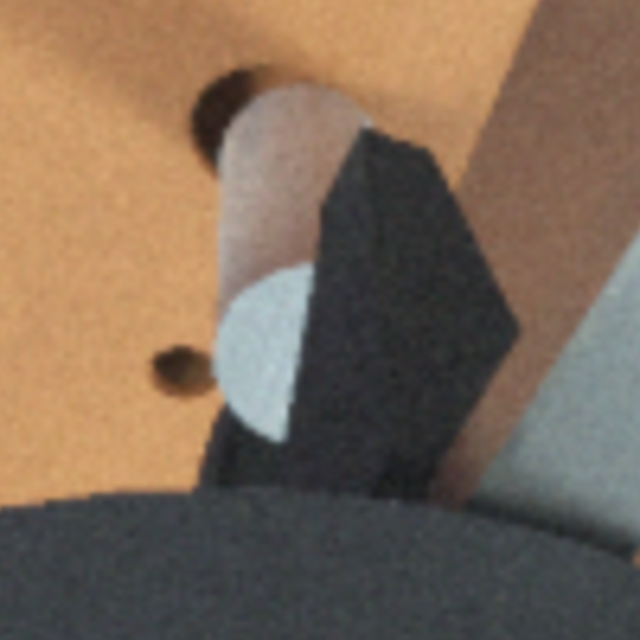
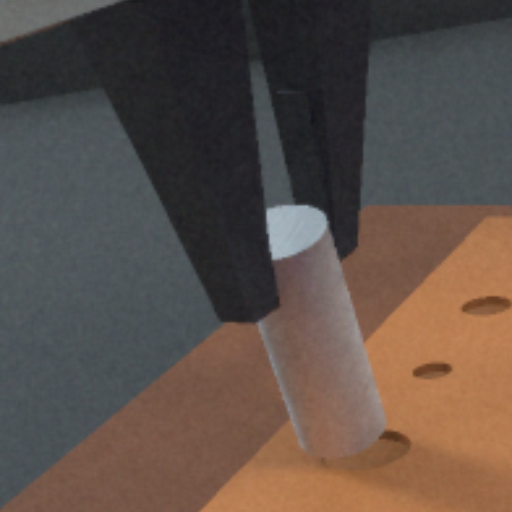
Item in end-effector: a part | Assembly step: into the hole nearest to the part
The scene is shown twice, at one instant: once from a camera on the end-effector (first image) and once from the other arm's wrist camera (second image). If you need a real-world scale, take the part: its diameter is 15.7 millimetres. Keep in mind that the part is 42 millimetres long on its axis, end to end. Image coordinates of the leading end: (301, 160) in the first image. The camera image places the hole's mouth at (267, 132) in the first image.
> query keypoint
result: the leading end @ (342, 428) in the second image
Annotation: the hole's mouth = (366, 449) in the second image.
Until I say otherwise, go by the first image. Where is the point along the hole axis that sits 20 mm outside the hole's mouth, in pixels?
(253, 258)
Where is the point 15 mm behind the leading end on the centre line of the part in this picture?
(305, 220)
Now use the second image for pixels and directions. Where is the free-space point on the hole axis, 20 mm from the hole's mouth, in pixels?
(350, 346)
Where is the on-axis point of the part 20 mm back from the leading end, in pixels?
(313, 339)
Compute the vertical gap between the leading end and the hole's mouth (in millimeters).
4.4
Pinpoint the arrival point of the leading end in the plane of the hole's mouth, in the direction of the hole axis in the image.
(345, 450)
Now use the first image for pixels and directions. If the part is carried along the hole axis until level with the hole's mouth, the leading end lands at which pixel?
(304, 134)
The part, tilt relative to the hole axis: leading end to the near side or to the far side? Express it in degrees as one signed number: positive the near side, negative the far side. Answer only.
-15
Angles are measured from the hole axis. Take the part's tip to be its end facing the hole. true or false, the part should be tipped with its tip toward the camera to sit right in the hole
true
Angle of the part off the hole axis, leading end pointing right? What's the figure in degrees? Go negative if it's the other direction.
-3
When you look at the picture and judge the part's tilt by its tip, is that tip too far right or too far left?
The tip is too far left.
